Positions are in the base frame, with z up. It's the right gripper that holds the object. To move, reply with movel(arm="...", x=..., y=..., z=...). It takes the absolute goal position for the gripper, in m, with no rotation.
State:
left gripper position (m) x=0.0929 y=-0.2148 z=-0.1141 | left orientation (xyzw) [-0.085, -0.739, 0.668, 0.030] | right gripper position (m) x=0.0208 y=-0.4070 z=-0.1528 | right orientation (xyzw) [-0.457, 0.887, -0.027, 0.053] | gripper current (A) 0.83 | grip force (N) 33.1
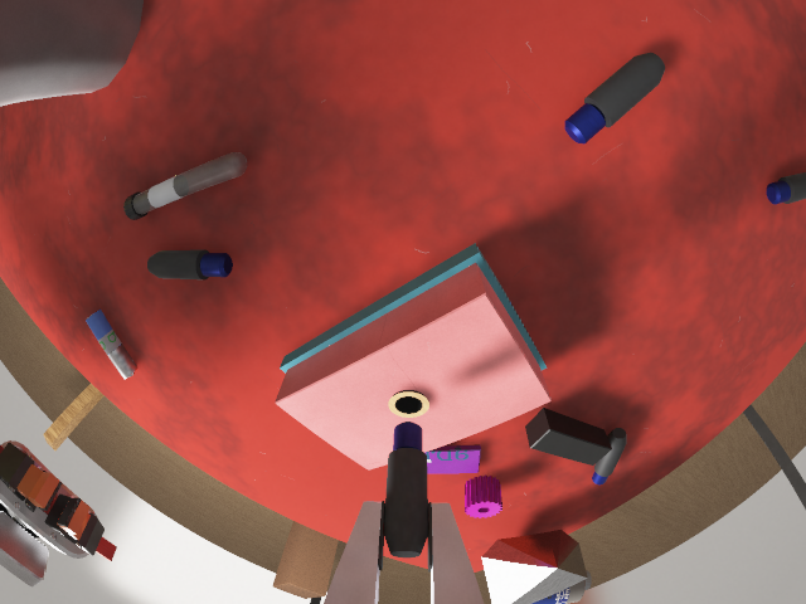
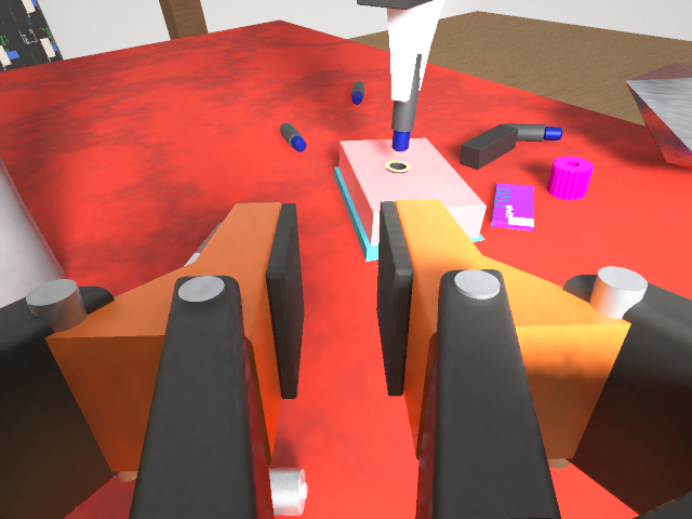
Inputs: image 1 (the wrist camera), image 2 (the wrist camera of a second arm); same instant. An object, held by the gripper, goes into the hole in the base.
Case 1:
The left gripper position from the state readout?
x=0.0929 y=-0.2148 z=-0.1141
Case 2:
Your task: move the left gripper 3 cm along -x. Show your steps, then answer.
Now at x=0.0929 y=-0.2148 z=-0.1141
Move by x=-0.0300 y=0.0000 z=0.0000
x: 0.0929 - 0.0300 = 0.0629
y: -0.2148 + 0.0000 = -0.2148
z: -0.1141 + 0.0000 = -0.1141
Final answer: movel(arm="left", x=0.0629, y=-0.2148, z=-0.1141)
